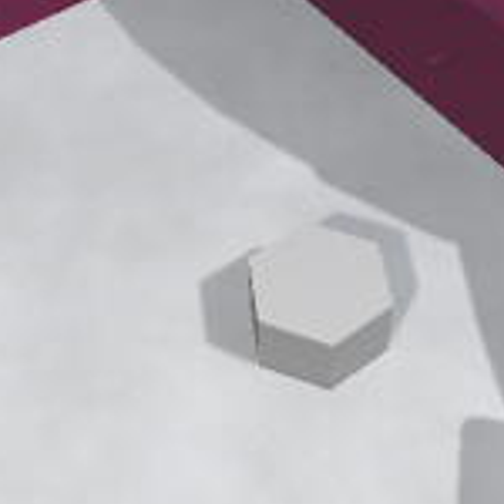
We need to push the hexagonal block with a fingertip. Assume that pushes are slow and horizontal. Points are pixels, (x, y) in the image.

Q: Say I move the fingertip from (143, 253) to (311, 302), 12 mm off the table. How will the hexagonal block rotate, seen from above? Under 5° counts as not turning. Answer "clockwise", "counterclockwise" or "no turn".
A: no turn
